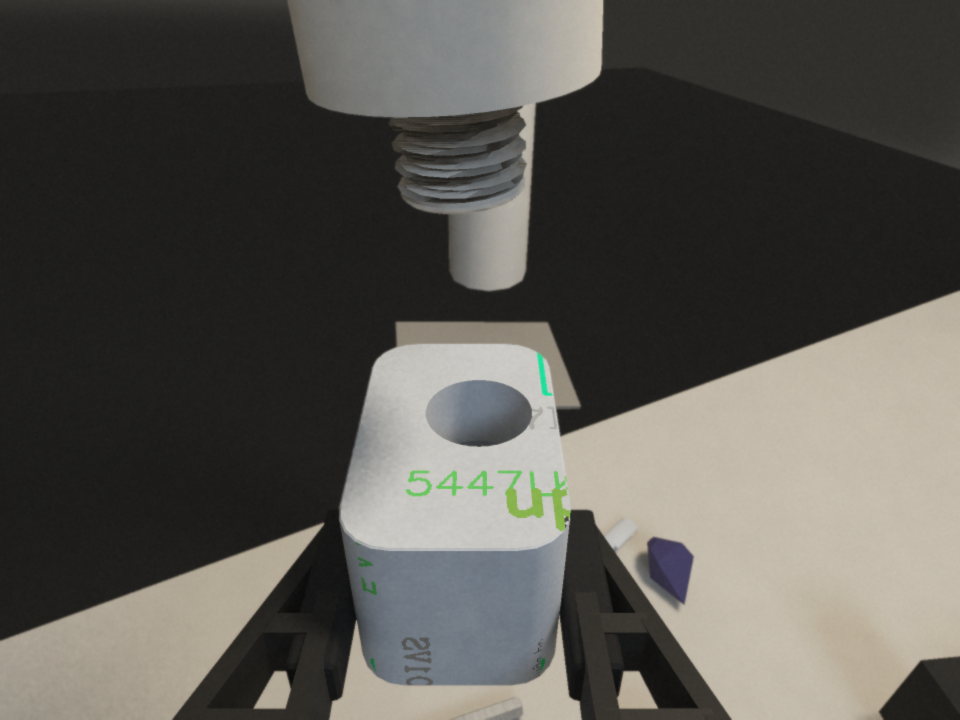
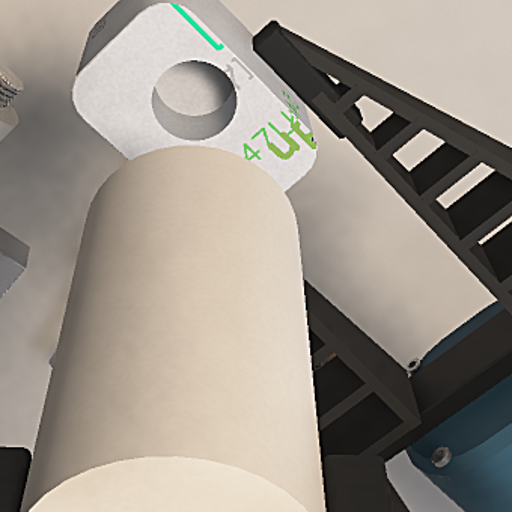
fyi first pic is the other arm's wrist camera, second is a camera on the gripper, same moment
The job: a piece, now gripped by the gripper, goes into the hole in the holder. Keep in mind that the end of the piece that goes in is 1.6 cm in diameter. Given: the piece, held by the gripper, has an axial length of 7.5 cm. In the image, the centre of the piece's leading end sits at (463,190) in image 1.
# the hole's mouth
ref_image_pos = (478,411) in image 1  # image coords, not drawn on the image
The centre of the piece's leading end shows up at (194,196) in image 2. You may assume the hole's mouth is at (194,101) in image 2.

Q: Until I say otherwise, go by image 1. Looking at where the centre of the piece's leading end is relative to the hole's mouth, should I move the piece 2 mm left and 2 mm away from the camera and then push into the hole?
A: Not yet. That move goes the wrong way. Tilt the piece's rear end 4.0° right, pivoting on its tip. Move the piece 2 mm right and 2 mm away from the camera. Then push it straight in.
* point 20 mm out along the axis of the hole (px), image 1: (478,298)
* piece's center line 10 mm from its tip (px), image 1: (456,106)
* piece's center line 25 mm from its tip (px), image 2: (188,284)
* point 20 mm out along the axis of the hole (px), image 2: (194,142)
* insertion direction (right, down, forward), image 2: [-0.03, -0.46, 0.89]
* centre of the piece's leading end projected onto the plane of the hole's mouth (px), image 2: (194,113)
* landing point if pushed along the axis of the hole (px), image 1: (466,418)
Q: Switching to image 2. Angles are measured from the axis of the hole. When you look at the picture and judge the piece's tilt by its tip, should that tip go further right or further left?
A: The tip should go further left.
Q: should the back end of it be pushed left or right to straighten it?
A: right
